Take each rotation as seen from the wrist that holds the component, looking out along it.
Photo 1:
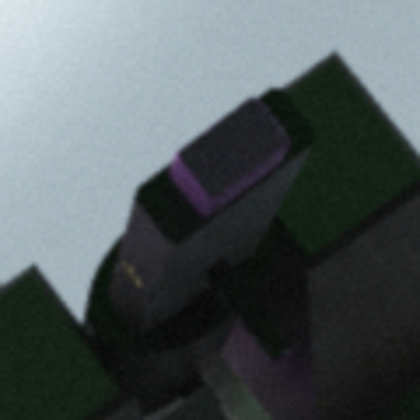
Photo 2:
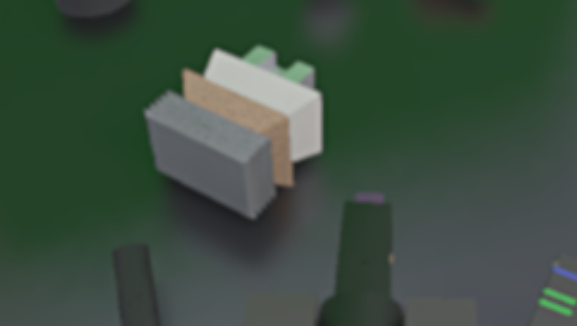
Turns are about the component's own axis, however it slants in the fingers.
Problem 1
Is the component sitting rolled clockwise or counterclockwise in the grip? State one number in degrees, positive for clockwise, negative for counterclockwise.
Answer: 1.5
